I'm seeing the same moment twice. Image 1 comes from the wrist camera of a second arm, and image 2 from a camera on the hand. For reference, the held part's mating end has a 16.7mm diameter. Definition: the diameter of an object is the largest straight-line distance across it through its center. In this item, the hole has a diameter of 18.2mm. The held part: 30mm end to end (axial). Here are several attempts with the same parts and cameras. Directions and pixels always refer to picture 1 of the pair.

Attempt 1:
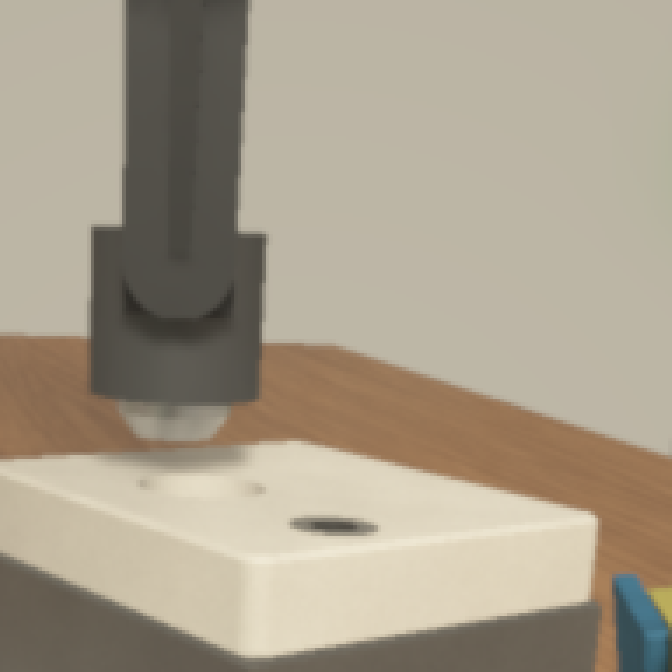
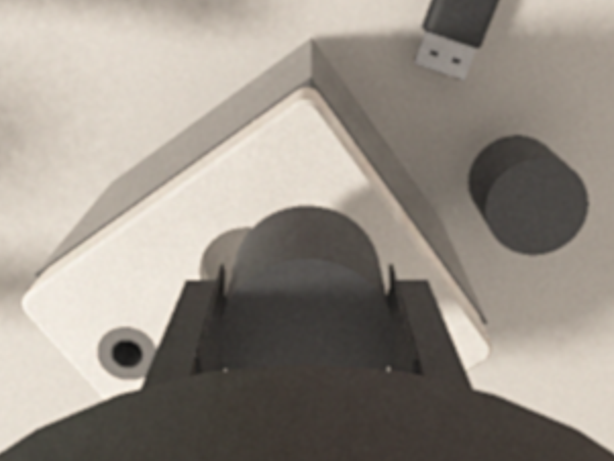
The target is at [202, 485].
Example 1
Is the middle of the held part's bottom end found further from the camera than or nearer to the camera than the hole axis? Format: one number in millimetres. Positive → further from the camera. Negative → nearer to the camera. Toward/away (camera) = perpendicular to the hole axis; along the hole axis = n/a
11.0

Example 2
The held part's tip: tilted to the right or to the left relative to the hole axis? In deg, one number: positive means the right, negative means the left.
0

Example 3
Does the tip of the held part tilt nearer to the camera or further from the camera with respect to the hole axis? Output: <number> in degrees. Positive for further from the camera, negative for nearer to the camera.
-1

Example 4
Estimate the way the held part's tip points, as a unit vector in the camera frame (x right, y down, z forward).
[-0.05, 0.96, 0.26]

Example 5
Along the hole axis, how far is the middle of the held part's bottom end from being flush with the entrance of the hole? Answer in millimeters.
5.4 mm

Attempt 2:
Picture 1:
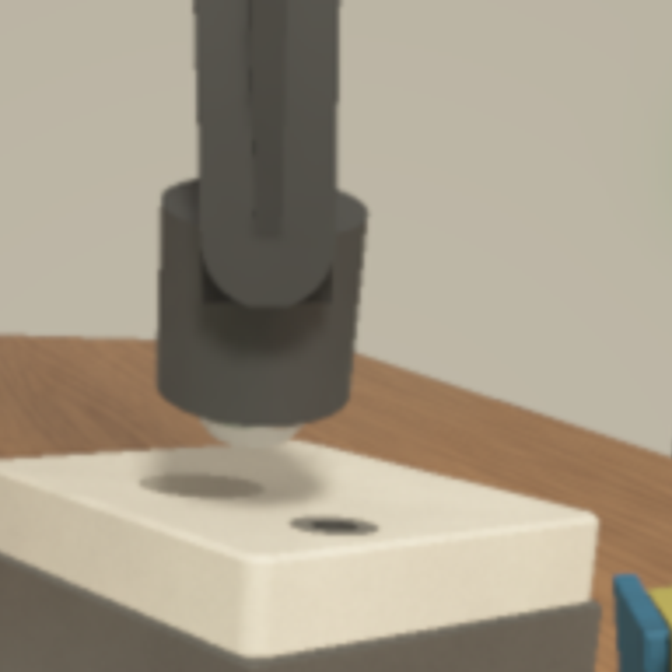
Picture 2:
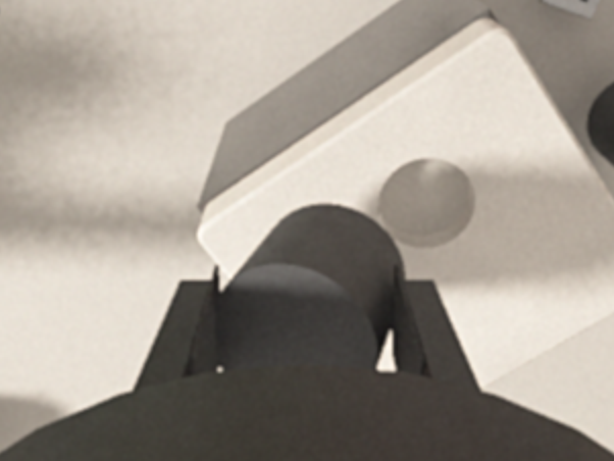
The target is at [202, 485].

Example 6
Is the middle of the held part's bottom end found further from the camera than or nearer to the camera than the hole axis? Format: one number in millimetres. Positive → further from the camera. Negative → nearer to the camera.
-16.3

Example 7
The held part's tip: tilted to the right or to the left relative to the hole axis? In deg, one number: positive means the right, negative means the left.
0

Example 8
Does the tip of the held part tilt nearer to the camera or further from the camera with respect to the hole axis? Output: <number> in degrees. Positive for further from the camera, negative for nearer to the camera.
16

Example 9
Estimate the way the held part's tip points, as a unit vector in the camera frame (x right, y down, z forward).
[-0.07, 0.85, 0.53]

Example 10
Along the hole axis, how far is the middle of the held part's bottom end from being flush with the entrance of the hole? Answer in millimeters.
10.9 mm

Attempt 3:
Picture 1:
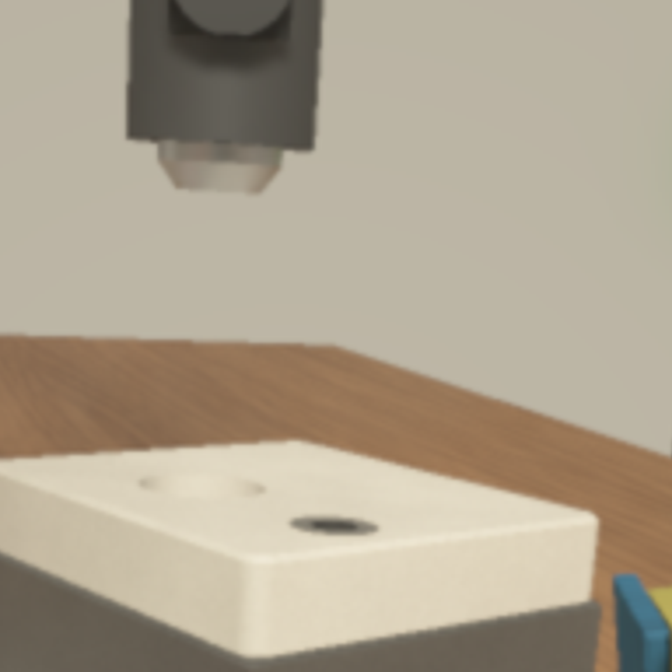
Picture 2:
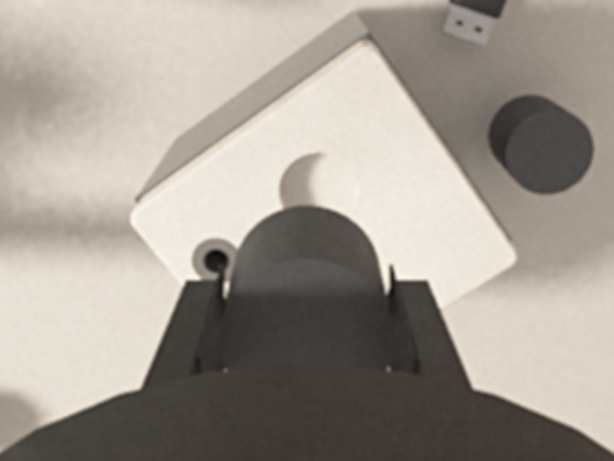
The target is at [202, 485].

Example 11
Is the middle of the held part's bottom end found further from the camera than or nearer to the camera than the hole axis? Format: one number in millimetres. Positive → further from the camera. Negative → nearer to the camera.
-2.6

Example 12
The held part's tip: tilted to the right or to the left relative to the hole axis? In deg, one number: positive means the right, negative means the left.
0

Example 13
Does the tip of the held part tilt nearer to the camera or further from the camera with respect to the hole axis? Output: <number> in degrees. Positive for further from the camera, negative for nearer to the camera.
0

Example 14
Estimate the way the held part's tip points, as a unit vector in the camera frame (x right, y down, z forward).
[-0.06, 0.96, 0.27]

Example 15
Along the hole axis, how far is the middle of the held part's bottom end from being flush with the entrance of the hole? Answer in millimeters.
40.4 mm

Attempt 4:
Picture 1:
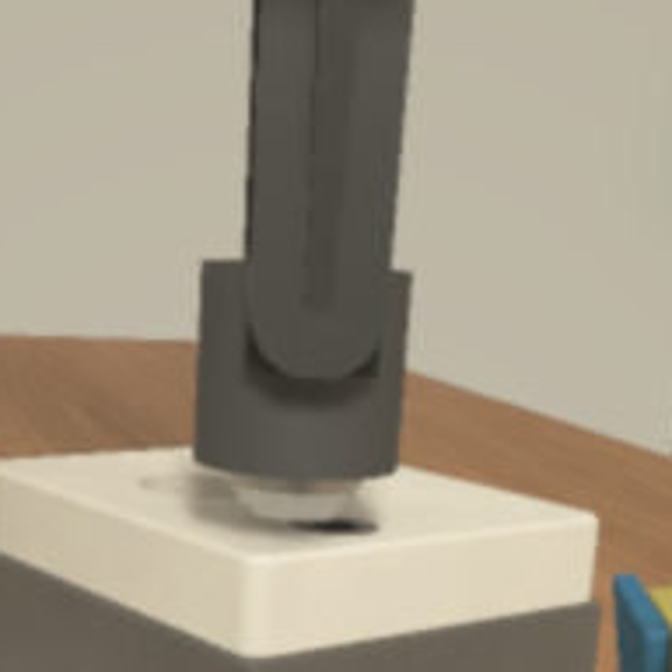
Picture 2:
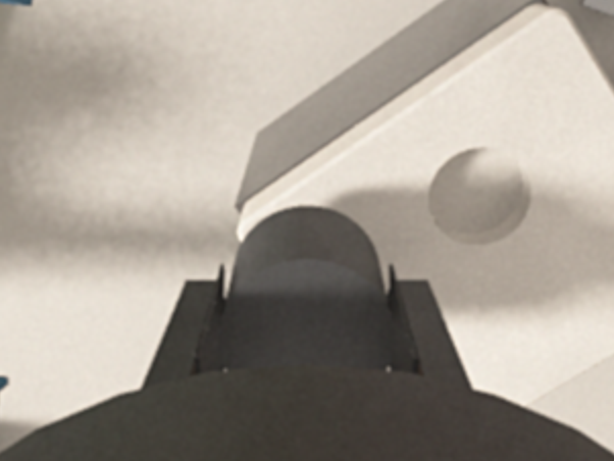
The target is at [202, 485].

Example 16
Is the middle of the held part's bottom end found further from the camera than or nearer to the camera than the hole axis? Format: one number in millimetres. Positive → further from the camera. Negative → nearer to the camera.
-30.1

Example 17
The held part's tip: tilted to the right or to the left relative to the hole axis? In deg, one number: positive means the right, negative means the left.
0

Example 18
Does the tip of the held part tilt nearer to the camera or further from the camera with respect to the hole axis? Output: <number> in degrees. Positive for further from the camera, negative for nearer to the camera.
-1

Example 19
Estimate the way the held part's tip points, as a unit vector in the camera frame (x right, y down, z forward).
[-0.06, 0.96, 0.26]

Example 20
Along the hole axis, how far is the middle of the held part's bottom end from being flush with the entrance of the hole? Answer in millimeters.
3.0 mm
